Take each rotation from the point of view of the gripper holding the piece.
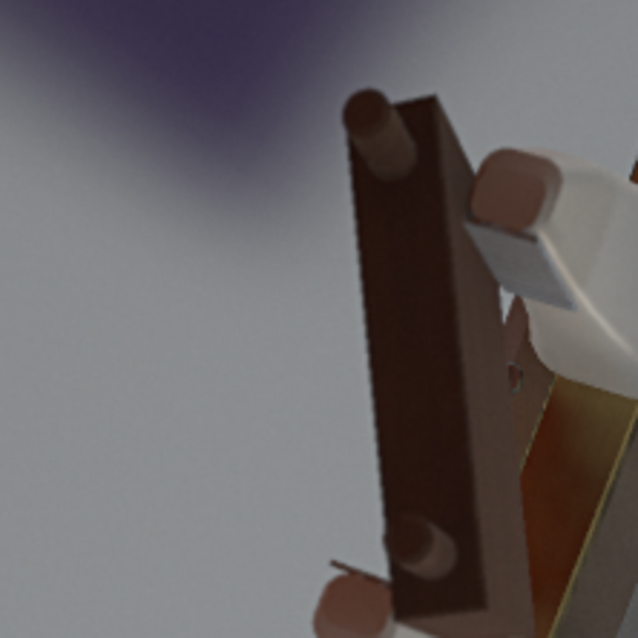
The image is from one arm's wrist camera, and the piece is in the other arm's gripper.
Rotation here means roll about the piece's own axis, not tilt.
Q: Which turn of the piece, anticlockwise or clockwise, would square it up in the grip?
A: anticlockwise

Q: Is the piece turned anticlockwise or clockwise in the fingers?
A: clockwise
